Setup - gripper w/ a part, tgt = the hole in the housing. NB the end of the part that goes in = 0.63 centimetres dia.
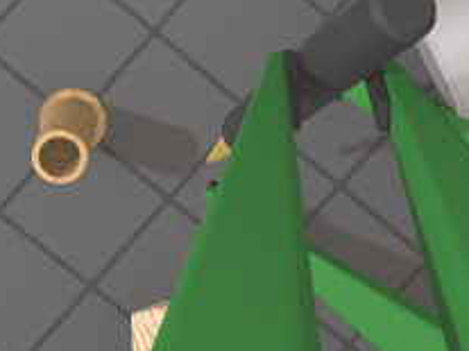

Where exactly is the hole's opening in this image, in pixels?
[59, 157]

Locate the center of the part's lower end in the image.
[209, 159]

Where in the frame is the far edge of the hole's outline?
[56, 177]

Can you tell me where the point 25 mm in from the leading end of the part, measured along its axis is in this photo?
[242, 133]

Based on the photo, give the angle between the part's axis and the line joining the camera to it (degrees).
19

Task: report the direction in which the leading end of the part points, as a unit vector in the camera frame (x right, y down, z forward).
[-0.25, 0.35, 0.90]

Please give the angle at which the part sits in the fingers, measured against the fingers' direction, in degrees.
44

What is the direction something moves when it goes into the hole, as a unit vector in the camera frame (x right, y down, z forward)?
[-0.02, -0.16, 0.99]

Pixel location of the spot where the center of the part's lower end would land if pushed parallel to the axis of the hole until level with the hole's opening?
[209, 150]

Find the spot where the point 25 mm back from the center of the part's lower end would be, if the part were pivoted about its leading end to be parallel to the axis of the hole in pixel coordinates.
[212, 202]

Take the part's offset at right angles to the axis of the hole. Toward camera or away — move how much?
6.3 mm away from the camera.

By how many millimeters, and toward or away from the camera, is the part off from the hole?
6.3 mm toward the camera.

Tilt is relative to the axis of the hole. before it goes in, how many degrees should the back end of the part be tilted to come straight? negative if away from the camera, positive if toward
-32°

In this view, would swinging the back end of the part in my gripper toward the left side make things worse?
No
